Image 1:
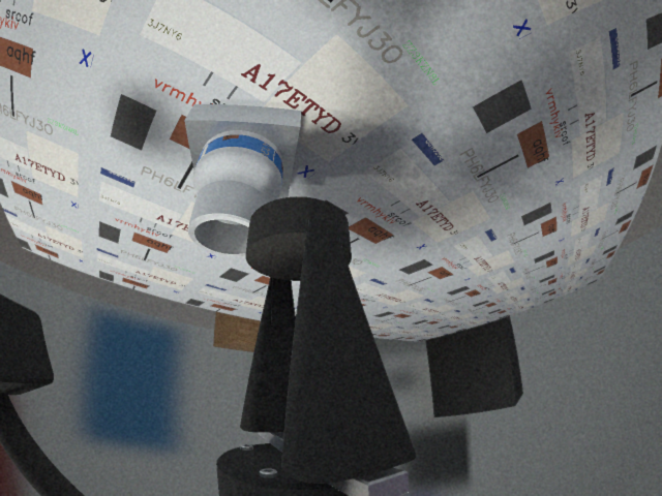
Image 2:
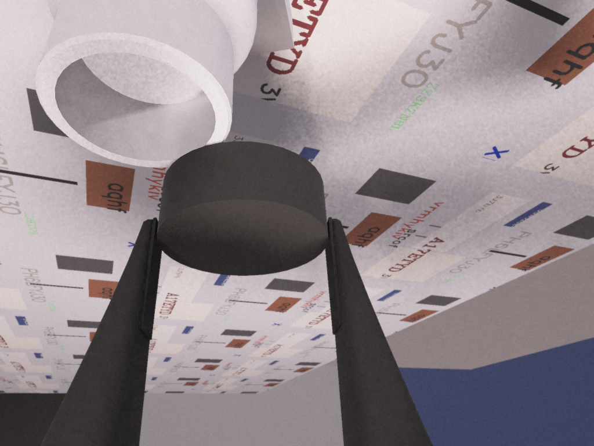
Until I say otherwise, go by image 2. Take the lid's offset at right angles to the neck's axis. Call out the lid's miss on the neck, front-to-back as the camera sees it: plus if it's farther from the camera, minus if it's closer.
+25.6 mm
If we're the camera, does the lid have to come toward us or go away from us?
toward us
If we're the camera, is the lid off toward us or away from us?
away from us
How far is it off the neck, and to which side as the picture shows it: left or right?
26.3 mm to the right
